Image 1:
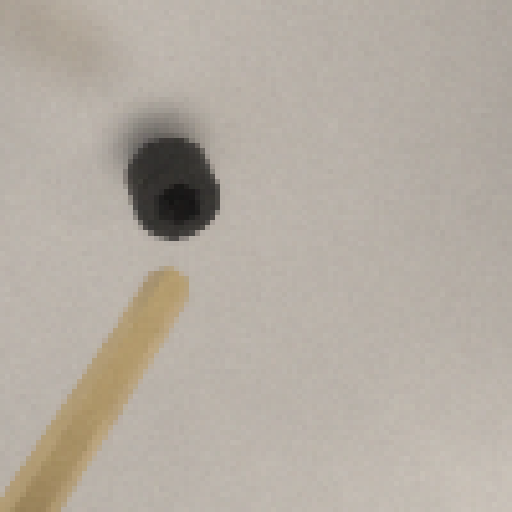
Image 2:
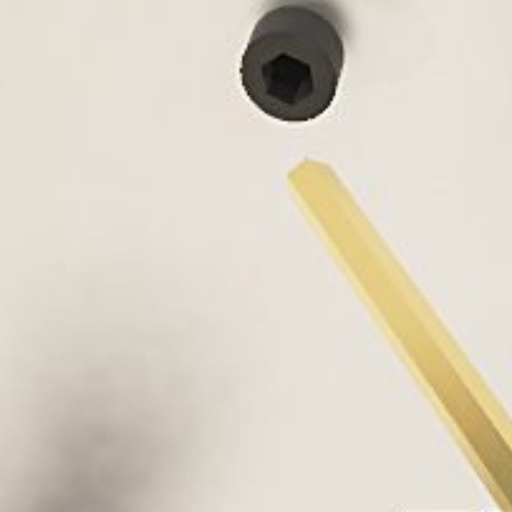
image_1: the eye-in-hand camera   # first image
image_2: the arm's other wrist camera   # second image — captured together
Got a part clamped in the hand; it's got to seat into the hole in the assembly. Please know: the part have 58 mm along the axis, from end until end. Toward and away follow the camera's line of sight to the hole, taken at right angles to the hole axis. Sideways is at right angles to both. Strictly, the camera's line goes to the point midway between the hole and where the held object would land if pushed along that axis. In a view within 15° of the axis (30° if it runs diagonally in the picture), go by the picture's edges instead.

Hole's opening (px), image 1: (178, 204)
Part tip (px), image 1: (169, 285)
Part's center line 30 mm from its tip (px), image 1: (42, 486)
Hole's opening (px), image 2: (287, 79)
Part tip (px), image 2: (308, 179)
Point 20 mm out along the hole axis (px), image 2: (247, 199)
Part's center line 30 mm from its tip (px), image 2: (463, 402)
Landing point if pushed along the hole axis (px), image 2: (333, 93)
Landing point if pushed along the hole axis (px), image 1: (139, 195)
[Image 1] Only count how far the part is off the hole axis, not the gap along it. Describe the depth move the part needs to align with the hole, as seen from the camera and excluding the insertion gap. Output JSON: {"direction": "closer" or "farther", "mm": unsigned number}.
{"direction": "farther", "mm": 2.1}
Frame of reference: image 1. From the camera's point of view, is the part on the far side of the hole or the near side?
The near side
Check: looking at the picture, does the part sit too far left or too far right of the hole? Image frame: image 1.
Too far left
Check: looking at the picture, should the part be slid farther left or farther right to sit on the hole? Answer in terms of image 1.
Farther right
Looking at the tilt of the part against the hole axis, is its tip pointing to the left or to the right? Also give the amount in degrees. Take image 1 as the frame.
Right, 22 deg
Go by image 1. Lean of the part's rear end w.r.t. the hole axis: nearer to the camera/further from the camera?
Nearer
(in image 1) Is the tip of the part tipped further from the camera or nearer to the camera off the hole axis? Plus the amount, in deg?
Further, 12 deg
